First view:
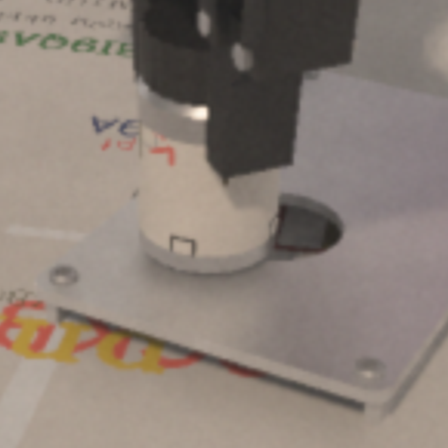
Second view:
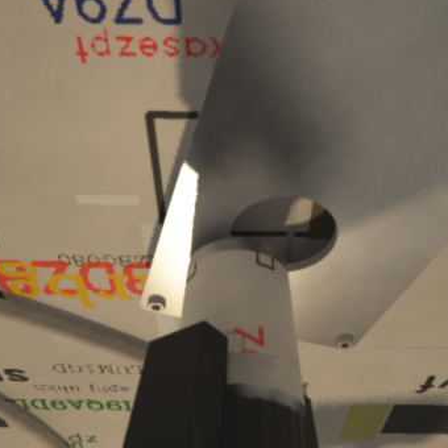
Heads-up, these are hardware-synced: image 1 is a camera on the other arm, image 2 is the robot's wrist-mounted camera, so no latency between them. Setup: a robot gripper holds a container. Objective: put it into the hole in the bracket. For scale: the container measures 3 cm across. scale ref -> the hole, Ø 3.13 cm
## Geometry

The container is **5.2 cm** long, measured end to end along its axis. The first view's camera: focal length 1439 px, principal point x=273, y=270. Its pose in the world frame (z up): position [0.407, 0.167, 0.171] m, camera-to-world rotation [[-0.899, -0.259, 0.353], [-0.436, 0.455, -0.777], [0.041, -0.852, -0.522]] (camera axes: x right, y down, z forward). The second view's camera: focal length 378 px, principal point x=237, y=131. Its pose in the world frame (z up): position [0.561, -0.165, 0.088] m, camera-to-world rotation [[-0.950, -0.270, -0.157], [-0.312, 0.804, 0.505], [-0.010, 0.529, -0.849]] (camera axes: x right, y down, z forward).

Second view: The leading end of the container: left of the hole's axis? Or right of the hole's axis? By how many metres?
0.0141 m left

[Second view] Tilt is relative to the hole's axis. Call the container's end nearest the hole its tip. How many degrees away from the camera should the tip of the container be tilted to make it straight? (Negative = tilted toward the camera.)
2°

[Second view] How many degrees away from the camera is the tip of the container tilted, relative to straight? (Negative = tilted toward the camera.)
-2°

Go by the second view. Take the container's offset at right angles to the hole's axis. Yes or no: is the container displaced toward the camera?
No

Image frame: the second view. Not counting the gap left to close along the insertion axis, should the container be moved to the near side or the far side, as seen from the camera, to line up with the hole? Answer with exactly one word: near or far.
near
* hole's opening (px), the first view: x=274, y=225
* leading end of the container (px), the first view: x=207, y=242
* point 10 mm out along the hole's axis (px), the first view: x=276, y=185
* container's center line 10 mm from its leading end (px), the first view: x=208, y=203
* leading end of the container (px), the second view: x=237, y=265
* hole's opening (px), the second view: x=283, y=237
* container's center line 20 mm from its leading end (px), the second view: x=237, y=331
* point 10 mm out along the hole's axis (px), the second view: x=286, y=265
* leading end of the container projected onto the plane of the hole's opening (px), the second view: x=237, y=263
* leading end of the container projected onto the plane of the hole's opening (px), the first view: x=207, y=244

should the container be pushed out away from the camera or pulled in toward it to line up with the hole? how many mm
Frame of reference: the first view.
pushed out away from the camera, 9.9 mm

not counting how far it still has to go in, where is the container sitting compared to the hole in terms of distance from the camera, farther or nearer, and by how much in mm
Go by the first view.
nearer, 9.9 mm

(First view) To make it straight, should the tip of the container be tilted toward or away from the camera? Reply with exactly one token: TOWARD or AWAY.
TOWARD

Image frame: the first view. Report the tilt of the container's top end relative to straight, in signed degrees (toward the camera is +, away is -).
+2°
